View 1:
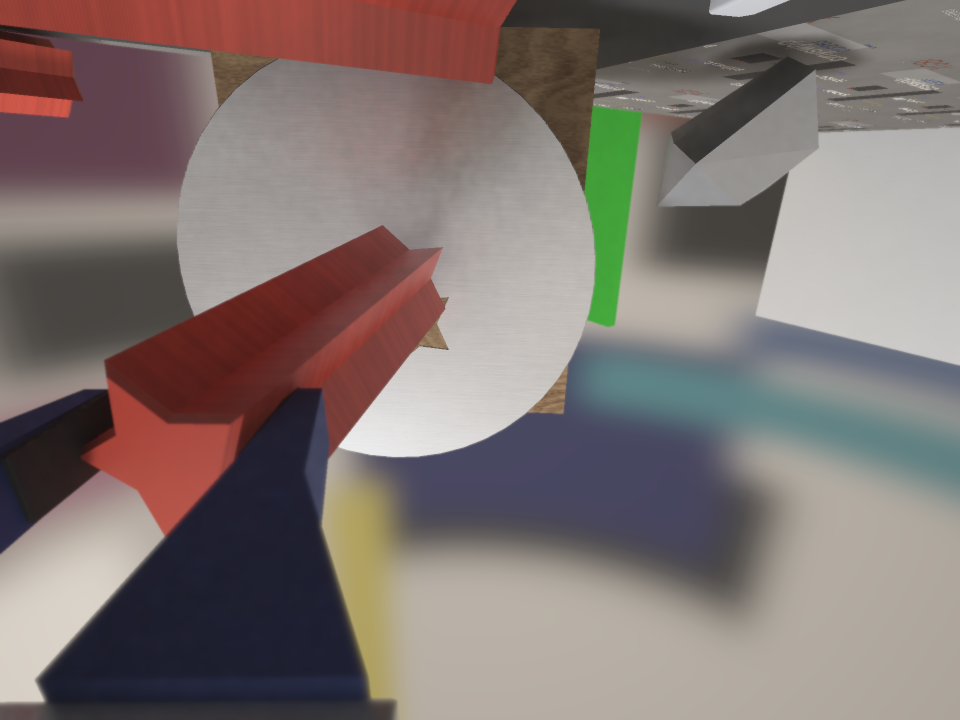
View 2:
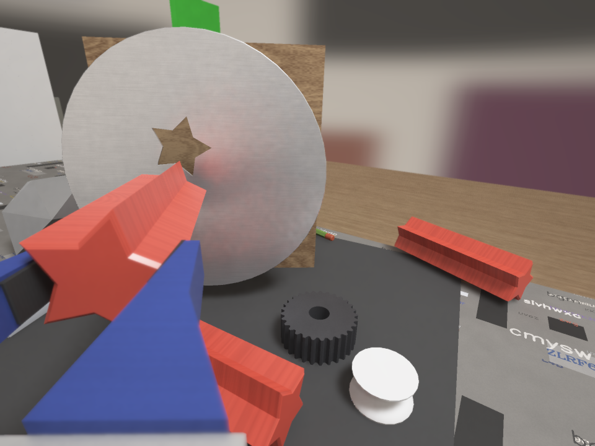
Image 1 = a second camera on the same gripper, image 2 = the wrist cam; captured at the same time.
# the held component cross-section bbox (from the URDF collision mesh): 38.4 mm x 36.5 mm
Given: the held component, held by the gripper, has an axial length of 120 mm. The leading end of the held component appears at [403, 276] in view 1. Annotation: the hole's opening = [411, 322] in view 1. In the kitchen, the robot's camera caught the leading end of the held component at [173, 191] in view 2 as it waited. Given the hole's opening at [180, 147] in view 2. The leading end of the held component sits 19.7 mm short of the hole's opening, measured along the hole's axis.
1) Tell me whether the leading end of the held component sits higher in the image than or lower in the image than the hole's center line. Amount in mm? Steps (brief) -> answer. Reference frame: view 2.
Tip at [173, 191], hole at [180, 147]
Gap along the axis ≈ 19.7 mm
Pushed straight in, it lands at [182, 183]
Its miss has a component of 36.7 px toward the bottom of the picture
Scale that way ≈ 1.49 px/mm
Offset = 36.7 / 1.49 = 24.6 mm
Answer: 24.6 mm lower

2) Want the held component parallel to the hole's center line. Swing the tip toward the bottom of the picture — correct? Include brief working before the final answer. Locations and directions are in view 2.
Tip at [173, 191]
50 mm back along its center line: [156, 212]
If it were straight, that would be at [139, 220]
The difference has a component of 7.2 px toward the top of the picture
At about 1.99 px/mm, that's 7.2 / 1.99 = 3.6 mm
Its rear end leans asin(3.6 / 50) = 4° that way, so its tip points toward the bottom of the picture
Answer: No

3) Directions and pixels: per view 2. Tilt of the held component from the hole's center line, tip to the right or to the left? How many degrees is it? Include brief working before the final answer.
Tip at [173, 191]
50 mm back along its center line: [156, 212]
If it were straight, that would be at [139, 220]
The difference has a component of 17.6 px to the right
At about 2.13 px/mm, that's 17.6 / 2.13 = 8.3 mm
Its rear end leans asin(8.3 / 50) = 10° that way, so its tip points to the left
Answer: 10 degrees left
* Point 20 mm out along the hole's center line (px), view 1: [403, 337]
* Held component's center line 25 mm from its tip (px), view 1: [379, 296]
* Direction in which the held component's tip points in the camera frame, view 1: [0.19, -0.42, 0.89]
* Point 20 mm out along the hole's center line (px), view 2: [169, 152]
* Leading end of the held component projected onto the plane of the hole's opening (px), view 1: [412, 266]

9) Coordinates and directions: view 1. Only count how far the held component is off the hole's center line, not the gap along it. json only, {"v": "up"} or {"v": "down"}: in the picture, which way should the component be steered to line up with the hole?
{"v": "down"}
